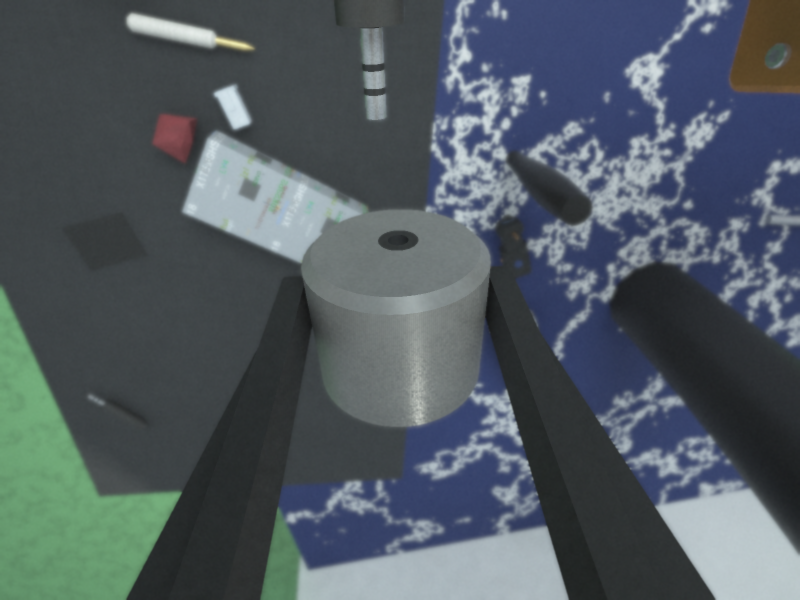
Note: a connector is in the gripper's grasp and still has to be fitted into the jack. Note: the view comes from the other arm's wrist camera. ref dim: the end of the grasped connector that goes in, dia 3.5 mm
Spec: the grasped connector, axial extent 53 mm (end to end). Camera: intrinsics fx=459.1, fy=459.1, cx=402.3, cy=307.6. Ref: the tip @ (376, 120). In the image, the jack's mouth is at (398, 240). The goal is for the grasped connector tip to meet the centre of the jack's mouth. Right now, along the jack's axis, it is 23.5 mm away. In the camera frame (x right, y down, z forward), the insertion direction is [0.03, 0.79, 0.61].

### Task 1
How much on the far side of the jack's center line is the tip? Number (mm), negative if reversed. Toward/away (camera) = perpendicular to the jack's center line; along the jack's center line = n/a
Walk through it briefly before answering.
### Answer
Tip at (376, 120), jack at (398, 240)
Gap along the axis ≈ 23.5 mm
Pushed straight in, it lands at (384, 242)
Its miss has a component of 1.5 px closer to the camera
Scale that way ≈ 2.49 px/mm
Offset = 1.5 / 2.49 = 0.6 mm
Answer: -0.6
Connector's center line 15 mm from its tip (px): (370, 15)
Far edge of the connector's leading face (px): (376, 117)
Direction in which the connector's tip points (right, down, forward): [0.03, 0.79, 0.61]
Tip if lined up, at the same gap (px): (393, 118)
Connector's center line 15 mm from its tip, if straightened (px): (370, 15)
